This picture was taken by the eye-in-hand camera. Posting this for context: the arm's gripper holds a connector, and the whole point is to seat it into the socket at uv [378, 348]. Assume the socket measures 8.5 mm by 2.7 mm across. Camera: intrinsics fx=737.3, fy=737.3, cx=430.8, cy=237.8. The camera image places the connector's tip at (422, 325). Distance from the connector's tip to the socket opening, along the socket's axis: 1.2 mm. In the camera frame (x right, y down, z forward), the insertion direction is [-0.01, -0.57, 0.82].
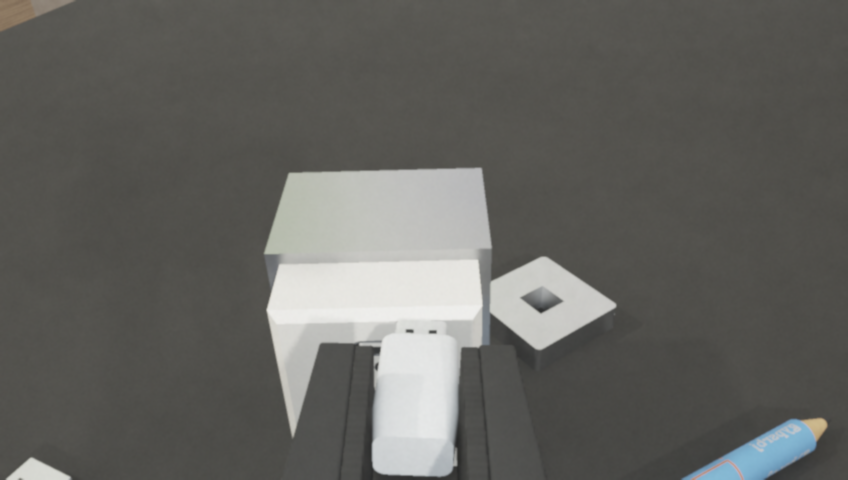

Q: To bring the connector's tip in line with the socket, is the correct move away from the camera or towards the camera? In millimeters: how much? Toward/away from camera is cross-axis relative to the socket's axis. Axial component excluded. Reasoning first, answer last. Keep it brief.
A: Tip at (422, 325), socket at (378, 348)
Gap along the axis ≈ 1.2 mm
Pushed straight in, it lands at (422, 320)
Its miss has a component of 29.2 px towards the camera
Scale that way ≈ 4.52 px/mm
Offset = 29.2 / 4.52 = 6.5 mm
So: 6.5 mm away

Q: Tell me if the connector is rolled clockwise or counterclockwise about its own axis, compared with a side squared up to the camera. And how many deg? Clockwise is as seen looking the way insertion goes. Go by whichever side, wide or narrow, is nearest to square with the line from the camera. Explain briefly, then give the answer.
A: Across its tip, its midline runs from (396, 324) to (447, 326)
Square to the camera, that would run from (396, 323) to (447, 327)
So it's rolled about 2° counterclockwise
So: 2° counterclockwise

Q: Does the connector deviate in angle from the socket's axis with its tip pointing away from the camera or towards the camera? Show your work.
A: If it were straight, the connector would be seen about 41° from end-on
It's seen about 36° from end-on
Its back end leans 41 - 36 = 5° towards the camera, so its tip points away from the camera
So: away

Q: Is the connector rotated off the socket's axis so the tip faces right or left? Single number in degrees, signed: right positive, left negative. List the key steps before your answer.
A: Tip at (422, 325)
20 mm back along its center line: (416, 410)
If it were straight, that would be at (421, 421)
The difference has a component of 5.9 px left
At about 7.2 px/mm, that's 5.9 / 7.2 = 0.8 mm
Its back end leans asin(0.8 / 20) = 2° that way, so its tip points right
So: +2

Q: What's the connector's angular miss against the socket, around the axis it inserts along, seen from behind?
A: 3 degrees clockwise

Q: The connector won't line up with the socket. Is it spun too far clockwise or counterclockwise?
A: It's spun 3° too far clockwise.

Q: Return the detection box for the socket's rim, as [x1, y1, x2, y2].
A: [353, 341, 404, 354]

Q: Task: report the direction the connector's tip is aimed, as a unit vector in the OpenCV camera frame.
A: [0.03, -0.48, 0.87]
